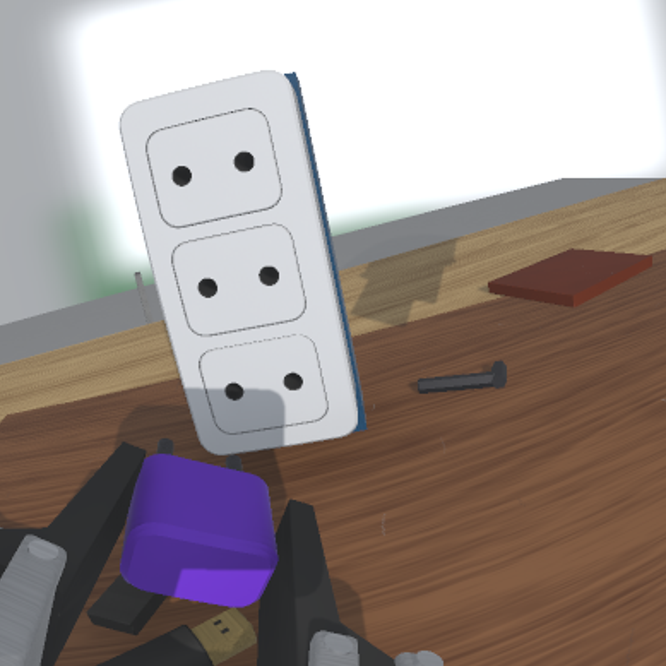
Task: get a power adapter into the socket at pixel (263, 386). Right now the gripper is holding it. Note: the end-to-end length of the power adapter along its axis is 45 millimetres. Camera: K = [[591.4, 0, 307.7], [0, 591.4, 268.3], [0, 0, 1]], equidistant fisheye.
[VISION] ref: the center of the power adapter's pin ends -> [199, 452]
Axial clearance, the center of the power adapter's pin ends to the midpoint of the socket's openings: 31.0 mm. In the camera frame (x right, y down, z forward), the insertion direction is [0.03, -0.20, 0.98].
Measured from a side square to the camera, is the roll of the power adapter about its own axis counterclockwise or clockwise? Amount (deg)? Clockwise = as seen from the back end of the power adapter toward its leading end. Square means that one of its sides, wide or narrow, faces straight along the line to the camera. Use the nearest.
14 degrees clockwise

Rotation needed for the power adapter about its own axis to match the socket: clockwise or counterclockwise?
counterclockwise

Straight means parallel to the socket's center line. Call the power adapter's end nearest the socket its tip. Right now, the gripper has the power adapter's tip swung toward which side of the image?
Left

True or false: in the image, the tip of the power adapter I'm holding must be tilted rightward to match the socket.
True

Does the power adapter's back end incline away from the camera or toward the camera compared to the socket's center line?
away

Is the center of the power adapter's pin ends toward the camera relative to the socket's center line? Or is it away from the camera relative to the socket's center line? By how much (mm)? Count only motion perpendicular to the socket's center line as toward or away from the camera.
11.1 mm away

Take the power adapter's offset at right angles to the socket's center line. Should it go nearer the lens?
Yes

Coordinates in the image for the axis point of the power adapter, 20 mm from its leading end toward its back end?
[198, 499]

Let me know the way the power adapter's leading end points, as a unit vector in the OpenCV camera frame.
[-0.14, -0.31, 0.94]

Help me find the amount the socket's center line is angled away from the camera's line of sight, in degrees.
24

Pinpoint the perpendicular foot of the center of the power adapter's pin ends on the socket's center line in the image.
[251, 432]

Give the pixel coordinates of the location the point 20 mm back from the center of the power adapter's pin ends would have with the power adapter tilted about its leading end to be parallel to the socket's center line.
[183, 491]

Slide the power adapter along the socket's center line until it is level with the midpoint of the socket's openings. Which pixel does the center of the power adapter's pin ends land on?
[219, 404]
